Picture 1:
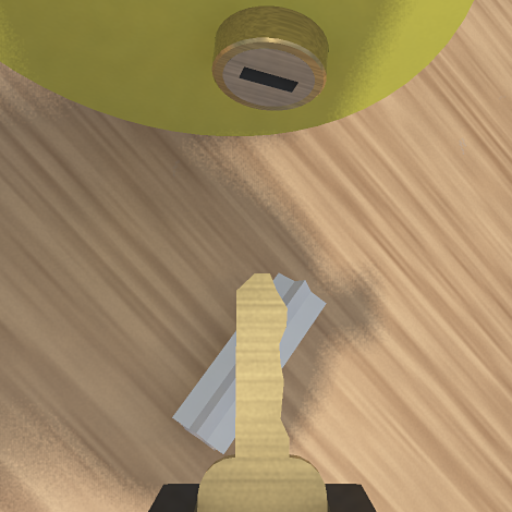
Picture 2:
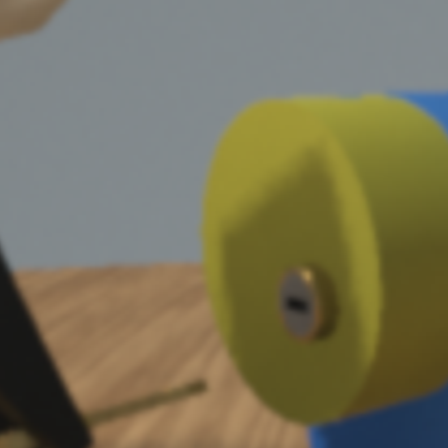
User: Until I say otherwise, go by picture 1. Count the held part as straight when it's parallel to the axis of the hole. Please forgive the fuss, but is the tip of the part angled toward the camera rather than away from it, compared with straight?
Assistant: Yes

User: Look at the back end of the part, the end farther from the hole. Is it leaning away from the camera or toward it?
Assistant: Away

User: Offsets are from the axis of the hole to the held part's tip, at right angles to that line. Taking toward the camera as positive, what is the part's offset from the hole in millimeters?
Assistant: -14 mm

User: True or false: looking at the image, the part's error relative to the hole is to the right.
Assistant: True

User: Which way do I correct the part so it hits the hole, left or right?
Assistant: left

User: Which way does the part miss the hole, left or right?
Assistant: right

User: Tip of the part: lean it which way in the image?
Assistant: Right

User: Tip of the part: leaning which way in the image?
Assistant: Left

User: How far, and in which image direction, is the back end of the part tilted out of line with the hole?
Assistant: 5° to the right
